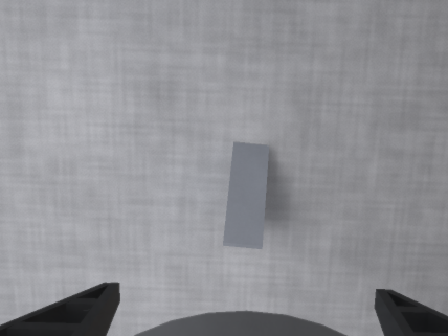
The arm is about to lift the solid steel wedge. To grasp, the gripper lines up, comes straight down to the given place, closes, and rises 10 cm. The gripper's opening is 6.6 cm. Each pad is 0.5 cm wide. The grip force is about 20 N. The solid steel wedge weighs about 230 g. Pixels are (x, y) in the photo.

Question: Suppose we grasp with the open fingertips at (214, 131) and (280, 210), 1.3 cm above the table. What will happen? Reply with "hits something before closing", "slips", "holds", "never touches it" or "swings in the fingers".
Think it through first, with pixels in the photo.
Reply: Way in: clear.
The fingers overlap it by 1.7 cm from their tips.
They meet a corner or a slope.
That's too steep for friction to hold.
Answer: slips
